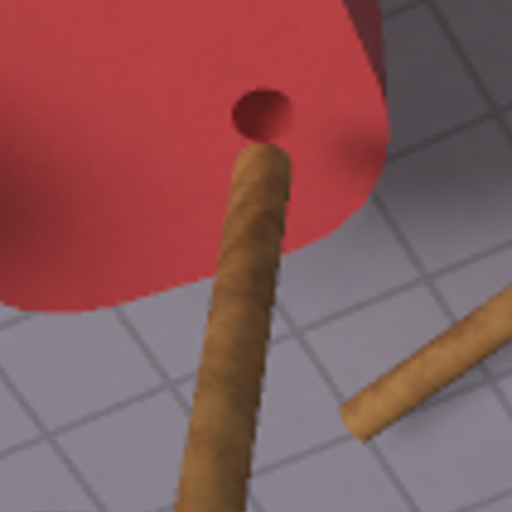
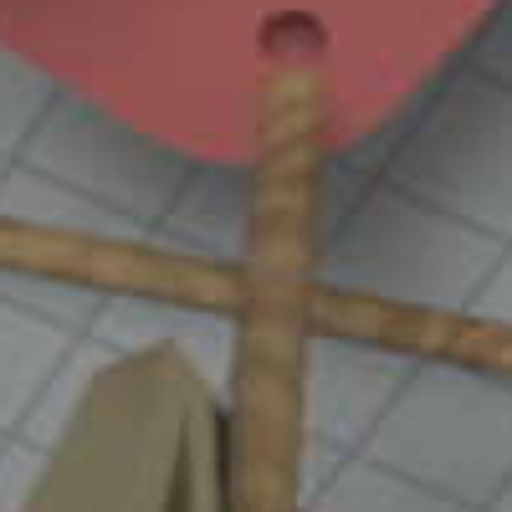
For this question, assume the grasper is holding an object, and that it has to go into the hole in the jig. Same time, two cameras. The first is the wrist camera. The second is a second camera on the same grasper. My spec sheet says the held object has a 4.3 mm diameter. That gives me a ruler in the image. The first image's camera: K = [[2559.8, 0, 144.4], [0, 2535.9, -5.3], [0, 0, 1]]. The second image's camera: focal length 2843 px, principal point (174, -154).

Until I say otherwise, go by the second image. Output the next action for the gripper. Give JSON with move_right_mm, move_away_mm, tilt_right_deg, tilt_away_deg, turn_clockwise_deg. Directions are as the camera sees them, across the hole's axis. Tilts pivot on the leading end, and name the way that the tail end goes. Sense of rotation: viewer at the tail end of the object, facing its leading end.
{"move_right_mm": 0.1, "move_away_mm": 0.0, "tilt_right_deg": 2, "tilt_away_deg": 4, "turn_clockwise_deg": 0}
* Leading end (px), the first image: (263, 166)
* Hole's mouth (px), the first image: (264, 115)
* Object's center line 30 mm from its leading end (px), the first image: (223, 424)
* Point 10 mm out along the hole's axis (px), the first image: (264, 189)
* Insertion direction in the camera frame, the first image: [0.04, -0.50, 0.86]
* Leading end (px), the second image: (291, 96)
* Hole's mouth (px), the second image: (292, 39)
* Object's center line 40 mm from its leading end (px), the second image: (260, 471)
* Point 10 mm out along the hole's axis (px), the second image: (292, 123)
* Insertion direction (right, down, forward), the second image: [0.04, -0.50, 0.86]
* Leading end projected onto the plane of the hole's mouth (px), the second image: (291, 39)
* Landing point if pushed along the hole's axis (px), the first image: (263, 116)
